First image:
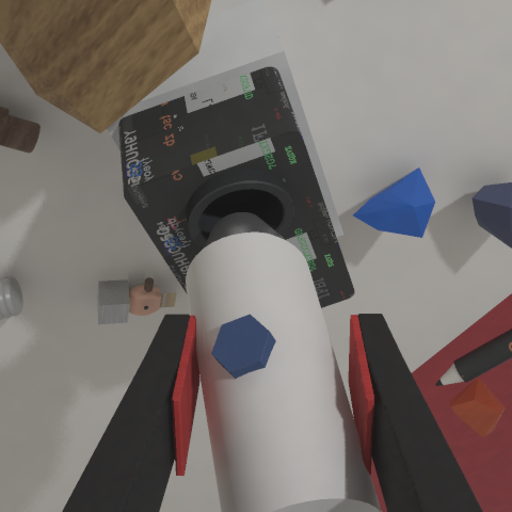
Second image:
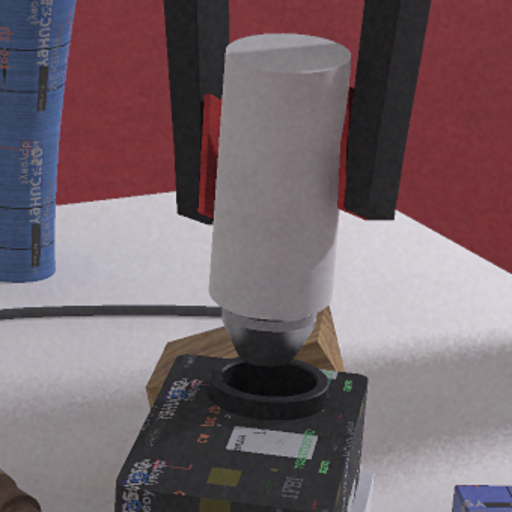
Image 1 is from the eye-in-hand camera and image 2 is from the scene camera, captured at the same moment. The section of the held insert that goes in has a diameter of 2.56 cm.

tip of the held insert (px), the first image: (237, 230)
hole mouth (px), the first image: (242, 220)
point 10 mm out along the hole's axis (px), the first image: (248, 245)
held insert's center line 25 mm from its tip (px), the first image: (253, 299)
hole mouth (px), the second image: (269, 377)
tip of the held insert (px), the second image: (266, 355)
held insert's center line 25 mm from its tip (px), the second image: (272, 270)
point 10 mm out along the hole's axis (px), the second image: (271, 343)
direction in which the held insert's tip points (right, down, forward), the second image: [-0.02, 0.92, 0.39]
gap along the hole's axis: 5 mm
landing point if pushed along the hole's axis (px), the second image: (264, 373)
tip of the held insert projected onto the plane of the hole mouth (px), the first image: (234, 217)

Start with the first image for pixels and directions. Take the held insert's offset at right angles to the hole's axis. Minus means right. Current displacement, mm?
2 mm

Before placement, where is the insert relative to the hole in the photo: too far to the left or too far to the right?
It's too far to the left.

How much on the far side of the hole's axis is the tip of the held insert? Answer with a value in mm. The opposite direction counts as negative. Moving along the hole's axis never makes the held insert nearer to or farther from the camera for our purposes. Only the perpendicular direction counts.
-2
